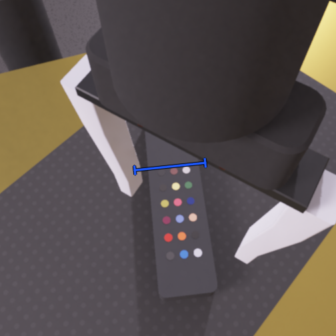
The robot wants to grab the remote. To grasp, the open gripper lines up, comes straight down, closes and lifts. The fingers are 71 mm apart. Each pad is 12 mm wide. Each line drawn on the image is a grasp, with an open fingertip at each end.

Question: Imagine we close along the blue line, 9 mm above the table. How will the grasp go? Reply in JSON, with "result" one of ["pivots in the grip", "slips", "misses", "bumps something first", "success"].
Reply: {"result": "success"}
